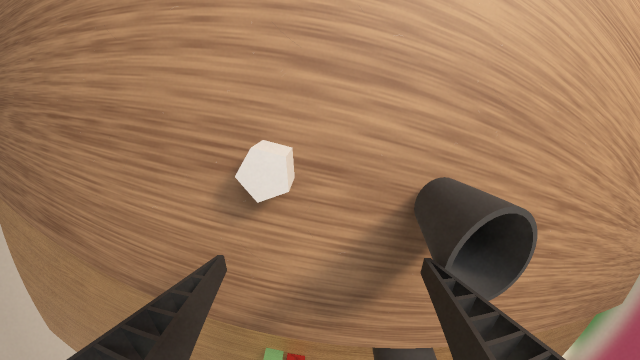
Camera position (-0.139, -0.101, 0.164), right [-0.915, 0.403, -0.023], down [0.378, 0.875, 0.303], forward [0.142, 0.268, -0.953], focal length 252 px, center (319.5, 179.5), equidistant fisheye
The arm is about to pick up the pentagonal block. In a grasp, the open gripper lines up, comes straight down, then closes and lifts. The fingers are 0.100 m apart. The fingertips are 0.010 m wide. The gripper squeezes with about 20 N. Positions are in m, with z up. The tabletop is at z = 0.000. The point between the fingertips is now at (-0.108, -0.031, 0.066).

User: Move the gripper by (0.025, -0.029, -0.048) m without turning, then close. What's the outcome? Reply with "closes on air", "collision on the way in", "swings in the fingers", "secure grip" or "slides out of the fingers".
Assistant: slides out of the fingers

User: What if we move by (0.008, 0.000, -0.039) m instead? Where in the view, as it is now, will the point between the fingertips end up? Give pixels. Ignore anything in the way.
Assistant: (312, 234)

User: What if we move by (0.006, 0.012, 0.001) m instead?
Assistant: (322, 290)

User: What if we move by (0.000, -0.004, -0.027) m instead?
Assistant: (321, 234)

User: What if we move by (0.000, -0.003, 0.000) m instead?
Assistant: (321, 263)

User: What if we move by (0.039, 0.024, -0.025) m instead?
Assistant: (283, 289)

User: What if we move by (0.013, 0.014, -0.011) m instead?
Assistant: (312, 281)
